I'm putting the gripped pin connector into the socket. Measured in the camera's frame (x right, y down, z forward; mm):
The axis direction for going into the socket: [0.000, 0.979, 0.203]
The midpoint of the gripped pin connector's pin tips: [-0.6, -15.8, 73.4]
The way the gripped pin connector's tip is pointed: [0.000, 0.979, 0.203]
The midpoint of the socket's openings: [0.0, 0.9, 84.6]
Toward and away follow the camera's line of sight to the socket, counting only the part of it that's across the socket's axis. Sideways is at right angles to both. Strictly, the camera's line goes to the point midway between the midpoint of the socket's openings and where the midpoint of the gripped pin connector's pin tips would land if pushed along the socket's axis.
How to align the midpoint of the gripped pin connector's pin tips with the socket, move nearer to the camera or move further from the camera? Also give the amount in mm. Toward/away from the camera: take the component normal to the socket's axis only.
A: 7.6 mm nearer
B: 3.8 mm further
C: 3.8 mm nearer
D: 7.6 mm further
D
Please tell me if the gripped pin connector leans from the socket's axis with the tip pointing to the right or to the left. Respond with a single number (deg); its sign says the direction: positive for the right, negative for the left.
0.0
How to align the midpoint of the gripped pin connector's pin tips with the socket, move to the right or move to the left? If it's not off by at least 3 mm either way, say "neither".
neither
